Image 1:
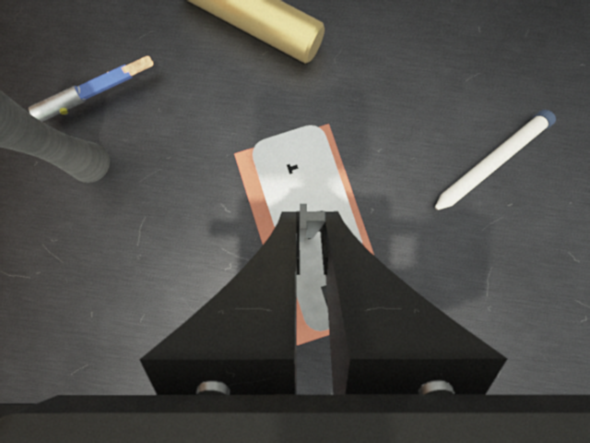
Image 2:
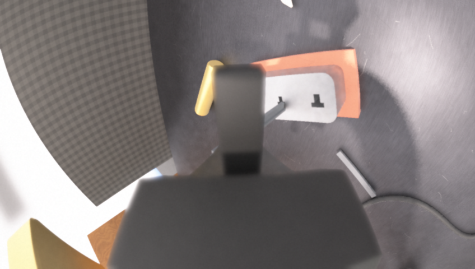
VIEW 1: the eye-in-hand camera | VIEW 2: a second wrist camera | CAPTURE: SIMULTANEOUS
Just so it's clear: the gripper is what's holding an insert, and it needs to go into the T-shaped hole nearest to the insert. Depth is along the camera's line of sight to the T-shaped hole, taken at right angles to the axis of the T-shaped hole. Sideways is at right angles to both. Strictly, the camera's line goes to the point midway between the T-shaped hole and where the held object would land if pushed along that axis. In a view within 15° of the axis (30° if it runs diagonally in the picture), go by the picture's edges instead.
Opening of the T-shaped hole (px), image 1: [313, 229]
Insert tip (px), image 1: [306, 235]
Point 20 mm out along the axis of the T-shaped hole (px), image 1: [314, 226]
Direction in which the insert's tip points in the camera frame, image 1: [0.01, 0.10, 0.99]
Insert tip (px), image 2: [282, 105]
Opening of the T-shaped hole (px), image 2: [280, 100]
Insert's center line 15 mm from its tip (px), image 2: [273, 112]
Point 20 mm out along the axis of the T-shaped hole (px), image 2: [268, 108]
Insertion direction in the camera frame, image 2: [0.68, -0.47, 0.57]
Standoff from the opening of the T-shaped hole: 1 mm
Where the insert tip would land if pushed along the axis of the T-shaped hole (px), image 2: [283, 105]
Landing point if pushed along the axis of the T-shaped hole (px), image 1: [306, 235]
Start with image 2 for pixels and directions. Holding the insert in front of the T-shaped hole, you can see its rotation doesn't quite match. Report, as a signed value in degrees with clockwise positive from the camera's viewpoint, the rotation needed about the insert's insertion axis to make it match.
-18 degrees
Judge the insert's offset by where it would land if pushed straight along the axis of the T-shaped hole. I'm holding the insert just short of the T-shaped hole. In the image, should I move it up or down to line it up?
up
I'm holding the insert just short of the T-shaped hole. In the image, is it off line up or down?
down
